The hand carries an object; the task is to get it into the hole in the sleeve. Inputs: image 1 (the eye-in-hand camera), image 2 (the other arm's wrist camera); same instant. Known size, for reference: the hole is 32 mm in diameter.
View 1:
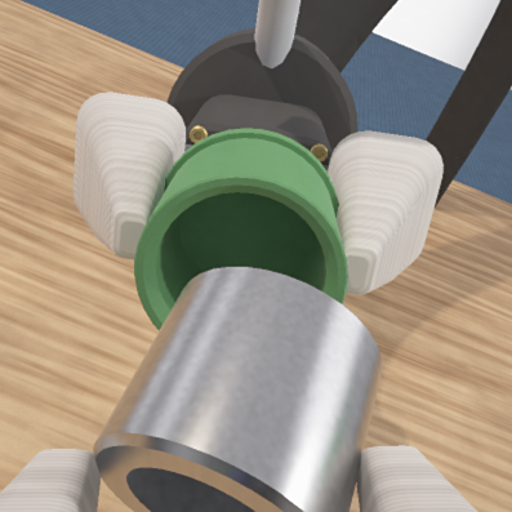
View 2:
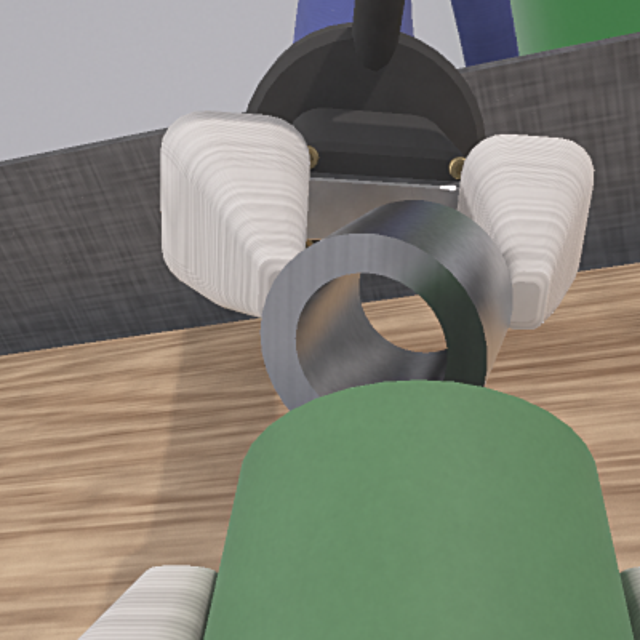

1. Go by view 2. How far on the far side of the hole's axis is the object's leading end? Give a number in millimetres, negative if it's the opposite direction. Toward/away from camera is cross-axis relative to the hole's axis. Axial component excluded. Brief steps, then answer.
View 2: leading end at x=369, y=349, hole at x=418, y=493
View 1: leading end at x=275, y=341, hole at x=239, y=278
Let g be the gap along the axis, d the offset away from view 2's camera, and s the offset to the right in view 2
s ≈ -6.6 mm
In view 2 it looks 18.1 mm out along the axis: 0.85 g - 0.53 d - 0.02 s = 18.1
In view 1 it looks 8.6 mm out along the axis: 0.45 g + 0.89 d + 0.03 s = 8.6
Solving: g = 20.8 mm, d = -0.6 mm
Final answer: -0.6
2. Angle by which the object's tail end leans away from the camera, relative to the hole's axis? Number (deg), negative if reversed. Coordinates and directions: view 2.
25
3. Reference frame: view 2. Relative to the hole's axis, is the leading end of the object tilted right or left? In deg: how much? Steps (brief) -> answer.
Leading end at x=369, y=349
20 mm back along its center line: x=409, y=303
If it were straight, that would be at x=376, y=253
The difference has a component of 34.7 px right
At about 6.39 px/mm, that's 34.7 / 6.39 = 5.4 mm
Its tail end leans asin(5.4 / 20) = 16° that way, so its leading end points left
Final answer: left, 16°
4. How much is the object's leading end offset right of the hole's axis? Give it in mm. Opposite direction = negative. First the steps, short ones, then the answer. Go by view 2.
Leading end at x=369, y=349, hole at x=418, y=493
Gap along the axis ≈ 20.7 mm
Pushed straight in, it lands at x=359, y=488
Its miss has a component of 59.4 px left
Scale that way ≈ 8.99 px/mm
Offset = 59.4 / 8.99 = 6.6 mm
Final answer: -6.6
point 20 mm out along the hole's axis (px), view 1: x=231, y=337
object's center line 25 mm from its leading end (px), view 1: x=208, y=508
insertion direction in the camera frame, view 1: [0.07, -0.32, 0.95]
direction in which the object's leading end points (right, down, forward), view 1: [0.37, -0.63, 0.68]
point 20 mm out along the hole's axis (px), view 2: x=418, y=358
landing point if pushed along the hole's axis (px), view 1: x=275, y=278
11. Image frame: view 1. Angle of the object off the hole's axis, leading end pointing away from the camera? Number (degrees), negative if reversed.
-24
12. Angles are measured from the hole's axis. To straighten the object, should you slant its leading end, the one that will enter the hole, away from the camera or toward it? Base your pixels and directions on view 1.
away
